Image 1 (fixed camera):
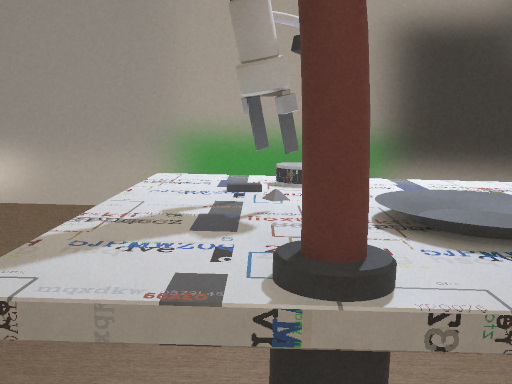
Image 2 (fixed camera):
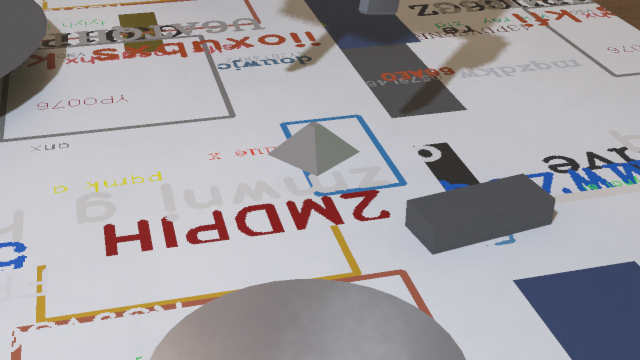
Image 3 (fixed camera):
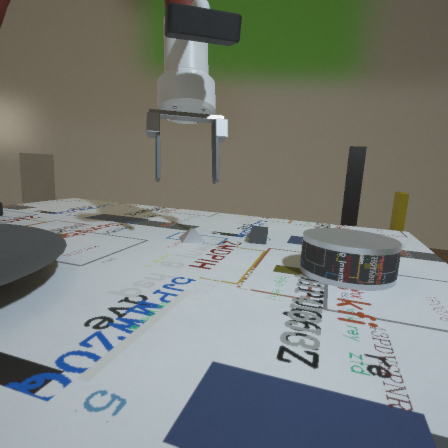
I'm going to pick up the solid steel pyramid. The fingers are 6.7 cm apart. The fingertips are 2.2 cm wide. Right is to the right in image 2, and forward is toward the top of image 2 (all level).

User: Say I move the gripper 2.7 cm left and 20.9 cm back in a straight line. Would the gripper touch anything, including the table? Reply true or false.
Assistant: false
